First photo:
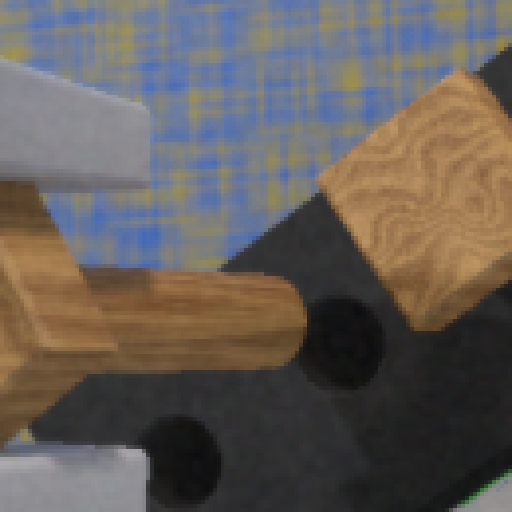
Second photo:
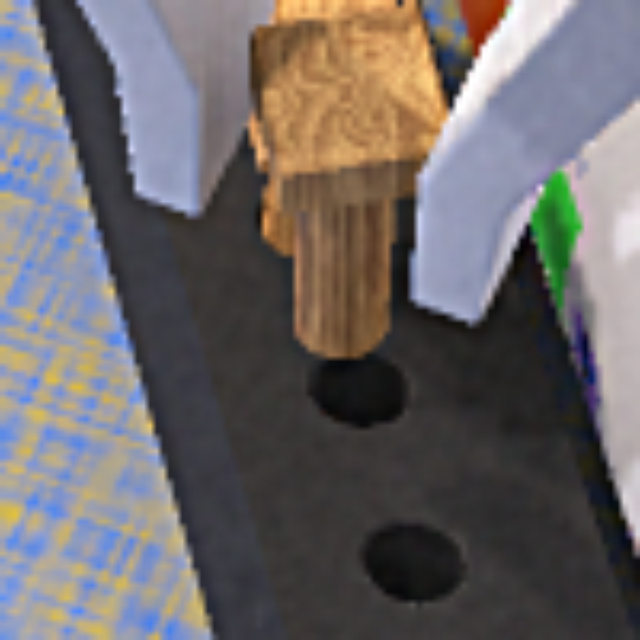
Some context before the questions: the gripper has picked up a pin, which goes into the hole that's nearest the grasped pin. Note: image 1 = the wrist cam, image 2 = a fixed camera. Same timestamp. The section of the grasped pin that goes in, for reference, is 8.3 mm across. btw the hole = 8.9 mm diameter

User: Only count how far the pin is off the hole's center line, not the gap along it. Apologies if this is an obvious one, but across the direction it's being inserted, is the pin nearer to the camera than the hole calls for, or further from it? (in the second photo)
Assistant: nearer

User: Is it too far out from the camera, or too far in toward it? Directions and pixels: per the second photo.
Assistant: Too far in toward the camera, 2 mm.

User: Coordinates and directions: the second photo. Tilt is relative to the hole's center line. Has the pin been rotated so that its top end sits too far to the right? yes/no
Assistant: no

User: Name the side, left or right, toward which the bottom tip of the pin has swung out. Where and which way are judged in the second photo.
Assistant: right

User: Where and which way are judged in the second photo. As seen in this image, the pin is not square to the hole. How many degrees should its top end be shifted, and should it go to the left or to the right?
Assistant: 3 degrees, to the right

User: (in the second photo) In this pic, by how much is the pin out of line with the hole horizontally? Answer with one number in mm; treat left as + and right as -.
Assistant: +3 mm

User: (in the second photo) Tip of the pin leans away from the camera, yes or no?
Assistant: Yes

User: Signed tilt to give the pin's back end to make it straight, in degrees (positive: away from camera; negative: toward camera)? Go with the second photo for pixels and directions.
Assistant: +12°

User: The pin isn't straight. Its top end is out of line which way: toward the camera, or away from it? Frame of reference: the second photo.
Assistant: toward
